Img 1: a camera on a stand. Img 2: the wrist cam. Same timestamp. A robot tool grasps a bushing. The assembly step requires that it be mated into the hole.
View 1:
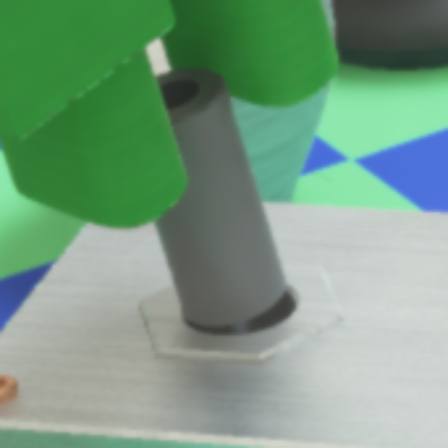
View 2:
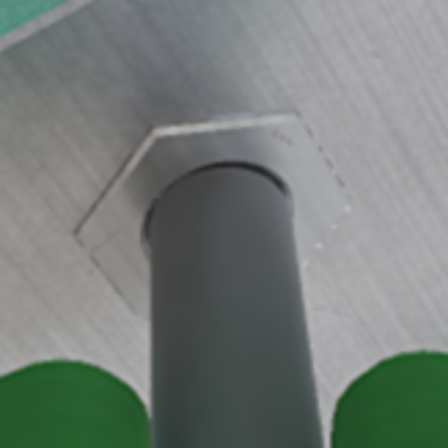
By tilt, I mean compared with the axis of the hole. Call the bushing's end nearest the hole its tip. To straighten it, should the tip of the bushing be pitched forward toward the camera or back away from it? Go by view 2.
The tip should be pitched forward toward the camera.
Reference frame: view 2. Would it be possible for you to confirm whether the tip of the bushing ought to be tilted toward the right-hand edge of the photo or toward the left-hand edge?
It ought to be tilted toward the left-hand edge.
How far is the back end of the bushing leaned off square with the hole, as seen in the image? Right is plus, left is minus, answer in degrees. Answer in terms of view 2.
-7.7°
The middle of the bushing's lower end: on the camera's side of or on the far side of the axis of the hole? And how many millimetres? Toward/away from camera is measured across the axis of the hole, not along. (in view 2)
0.7 mm to the camera's side
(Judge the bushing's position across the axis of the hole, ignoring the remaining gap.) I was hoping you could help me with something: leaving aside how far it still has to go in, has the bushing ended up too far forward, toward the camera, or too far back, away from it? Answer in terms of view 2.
forward
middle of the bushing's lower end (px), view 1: (234, 294)
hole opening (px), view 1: (240, 305)
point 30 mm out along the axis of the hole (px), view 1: (210, 57)
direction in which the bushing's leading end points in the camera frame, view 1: [0.19, 0.86, 0.47]
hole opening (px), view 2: (218, 223)
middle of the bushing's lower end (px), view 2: (221, 227)
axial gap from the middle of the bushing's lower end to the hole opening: 1.1 mm
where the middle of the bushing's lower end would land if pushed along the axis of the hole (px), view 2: (218, 216)
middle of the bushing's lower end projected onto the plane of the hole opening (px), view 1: (235, 303)
